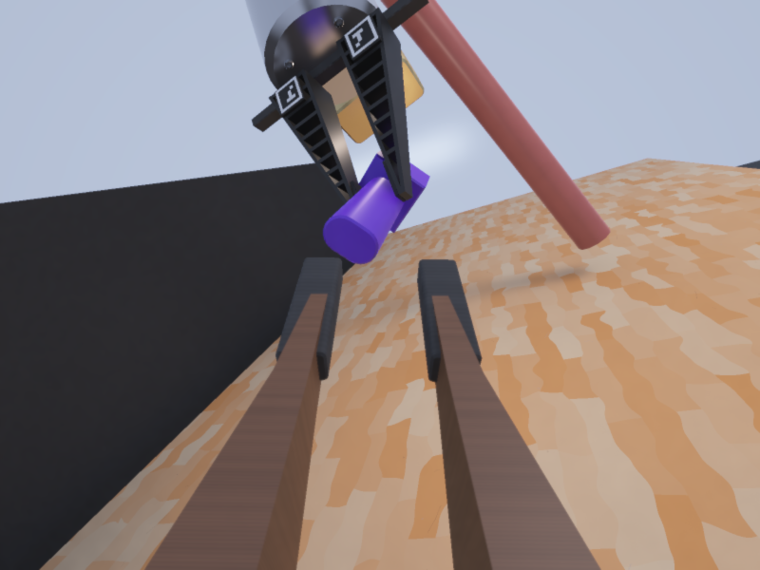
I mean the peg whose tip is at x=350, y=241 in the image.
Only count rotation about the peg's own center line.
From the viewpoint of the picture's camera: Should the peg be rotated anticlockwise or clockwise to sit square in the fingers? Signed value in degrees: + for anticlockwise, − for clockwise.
-26.1
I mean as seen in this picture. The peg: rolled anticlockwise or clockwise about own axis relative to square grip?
Anticlockwise
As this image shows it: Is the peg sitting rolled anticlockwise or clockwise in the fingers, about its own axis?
Anticlockwise
